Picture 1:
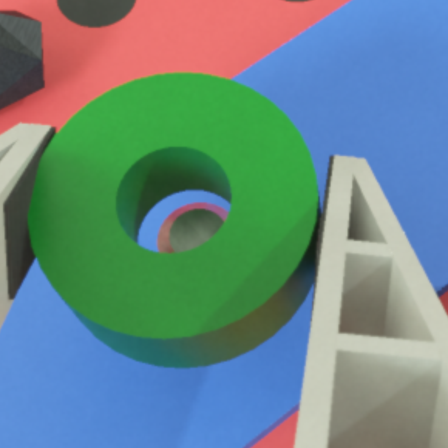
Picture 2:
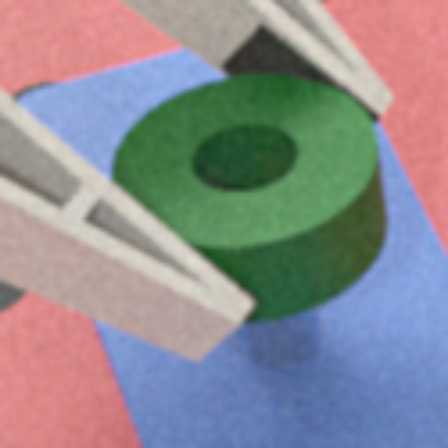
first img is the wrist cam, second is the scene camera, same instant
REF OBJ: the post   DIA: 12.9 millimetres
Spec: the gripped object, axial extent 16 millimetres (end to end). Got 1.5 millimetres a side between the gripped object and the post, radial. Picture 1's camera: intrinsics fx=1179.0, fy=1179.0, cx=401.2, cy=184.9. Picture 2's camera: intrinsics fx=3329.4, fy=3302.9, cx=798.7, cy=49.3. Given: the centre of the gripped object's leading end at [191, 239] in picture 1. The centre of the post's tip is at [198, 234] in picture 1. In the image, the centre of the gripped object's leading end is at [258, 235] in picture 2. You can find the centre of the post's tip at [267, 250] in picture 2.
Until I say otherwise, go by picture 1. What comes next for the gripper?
Swing the gripped object's top 5° to the right and 2° further from the camera, pivoting on its lower end. Move the gripped object 1 mm to the right and 1 mm further from the camera. Then push it straight on.
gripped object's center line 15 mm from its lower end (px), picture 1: [174, 201]
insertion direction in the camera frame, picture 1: [-0.09, 0.44, 0.89]
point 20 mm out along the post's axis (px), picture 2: [253, 160]
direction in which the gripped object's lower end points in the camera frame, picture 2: [0.02, 0.78, 0.63]
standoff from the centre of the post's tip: 2 mm
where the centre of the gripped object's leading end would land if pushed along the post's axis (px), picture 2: [259, 244]
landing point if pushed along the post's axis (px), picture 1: [192, 244]
